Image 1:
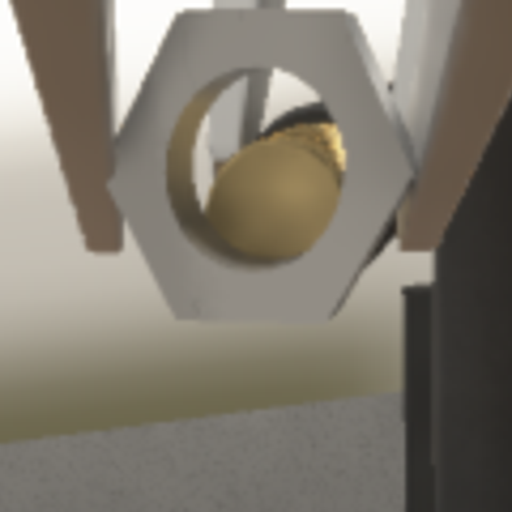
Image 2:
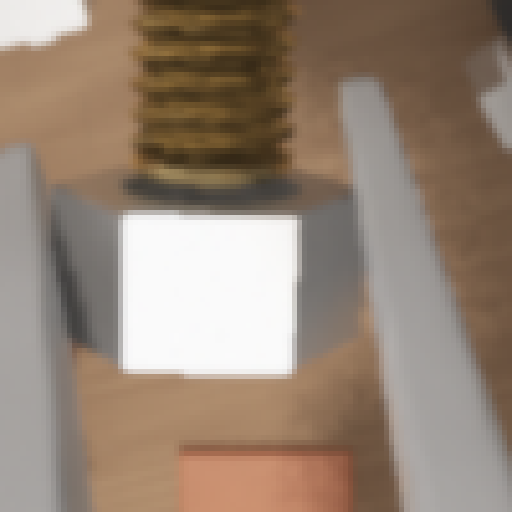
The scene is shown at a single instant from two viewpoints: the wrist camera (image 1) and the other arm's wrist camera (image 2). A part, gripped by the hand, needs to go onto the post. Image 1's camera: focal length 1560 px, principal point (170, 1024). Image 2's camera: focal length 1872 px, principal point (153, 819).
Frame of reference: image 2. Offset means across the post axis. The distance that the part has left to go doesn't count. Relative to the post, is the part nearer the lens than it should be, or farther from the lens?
Nearer
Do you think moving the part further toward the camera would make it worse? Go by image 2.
Yes
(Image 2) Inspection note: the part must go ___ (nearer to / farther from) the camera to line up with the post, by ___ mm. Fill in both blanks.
Farther from, 4.0 mm
